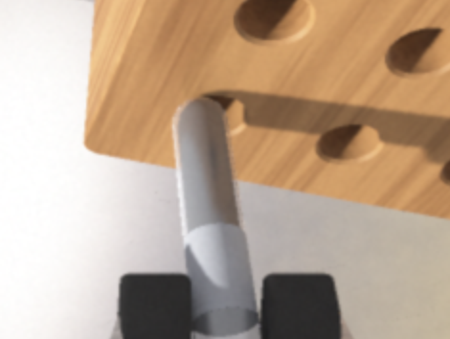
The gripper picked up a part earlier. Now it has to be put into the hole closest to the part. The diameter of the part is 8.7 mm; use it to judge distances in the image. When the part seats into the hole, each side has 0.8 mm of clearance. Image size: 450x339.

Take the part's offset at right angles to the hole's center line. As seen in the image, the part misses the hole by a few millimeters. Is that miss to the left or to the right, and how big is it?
To the left, 3 mm
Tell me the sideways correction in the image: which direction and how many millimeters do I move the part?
Right, 3 mm
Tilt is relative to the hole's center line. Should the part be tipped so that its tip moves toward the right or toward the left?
Its tip should move toward the right.
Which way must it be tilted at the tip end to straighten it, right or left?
right
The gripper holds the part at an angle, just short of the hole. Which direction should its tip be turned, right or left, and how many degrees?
Right, 4 degrees
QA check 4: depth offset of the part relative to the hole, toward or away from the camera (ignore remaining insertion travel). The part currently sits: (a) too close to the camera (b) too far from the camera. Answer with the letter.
a
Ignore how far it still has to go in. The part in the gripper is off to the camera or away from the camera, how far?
To the camera, 4 mm.
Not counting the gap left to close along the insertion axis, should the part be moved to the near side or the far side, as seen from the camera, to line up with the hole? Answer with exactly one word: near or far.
far
